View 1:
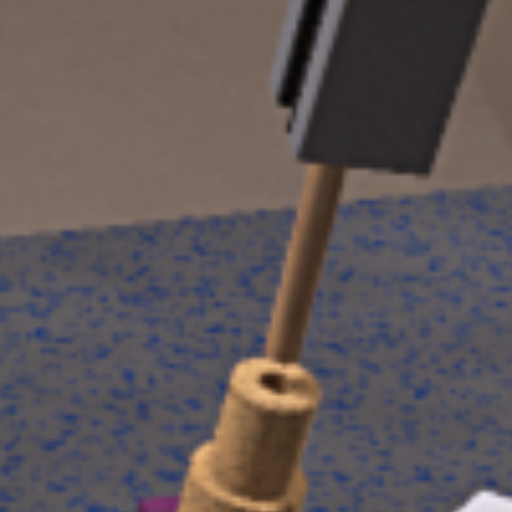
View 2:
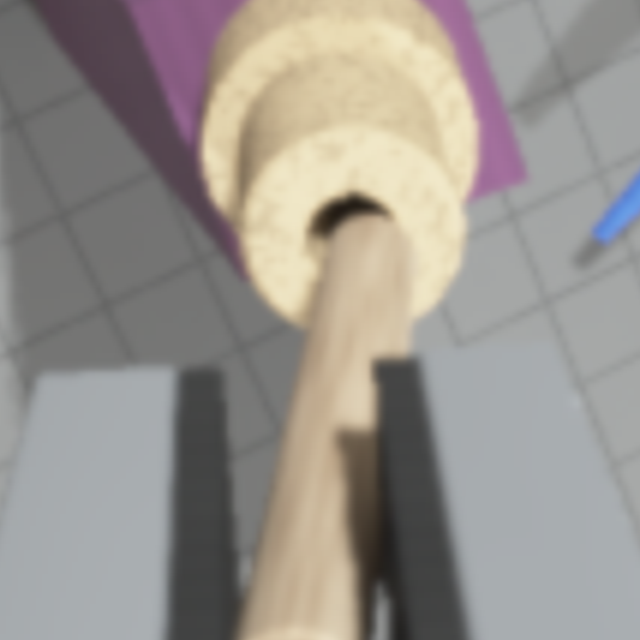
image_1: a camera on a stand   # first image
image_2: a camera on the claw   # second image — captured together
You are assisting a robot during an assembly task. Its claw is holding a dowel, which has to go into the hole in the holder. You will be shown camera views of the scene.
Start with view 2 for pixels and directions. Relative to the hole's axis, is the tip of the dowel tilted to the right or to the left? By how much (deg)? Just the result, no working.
Right, 5.3°
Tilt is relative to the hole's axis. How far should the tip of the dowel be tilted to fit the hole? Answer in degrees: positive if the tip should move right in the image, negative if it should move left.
-5.3°
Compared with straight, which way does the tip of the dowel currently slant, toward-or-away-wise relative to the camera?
Away from the camera
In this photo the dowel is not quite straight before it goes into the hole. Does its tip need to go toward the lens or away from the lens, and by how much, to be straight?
Toward the lens, 4.6°
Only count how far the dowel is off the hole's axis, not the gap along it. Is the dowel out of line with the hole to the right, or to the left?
right
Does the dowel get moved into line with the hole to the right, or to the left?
left
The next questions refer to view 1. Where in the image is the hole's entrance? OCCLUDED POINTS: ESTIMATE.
(277, 382)
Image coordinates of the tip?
(282, 354)
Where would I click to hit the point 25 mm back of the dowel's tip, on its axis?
(320, 199)
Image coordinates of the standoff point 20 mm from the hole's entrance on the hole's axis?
(316, 253)
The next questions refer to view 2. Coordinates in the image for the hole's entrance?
(352, 237)
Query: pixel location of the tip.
(371, 259)
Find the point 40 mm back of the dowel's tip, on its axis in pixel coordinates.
(317, 572)
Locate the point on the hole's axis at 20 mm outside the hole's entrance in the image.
(372, 388)
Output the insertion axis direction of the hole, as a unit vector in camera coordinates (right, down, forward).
[-0.11, -0.39, 0.91]
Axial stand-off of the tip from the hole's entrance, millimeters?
3.9 mm
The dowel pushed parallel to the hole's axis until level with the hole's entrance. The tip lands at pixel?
(368, 233)
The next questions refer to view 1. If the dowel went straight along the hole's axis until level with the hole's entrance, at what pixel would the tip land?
(274, 378)
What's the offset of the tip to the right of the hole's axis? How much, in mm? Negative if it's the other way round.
-0.5
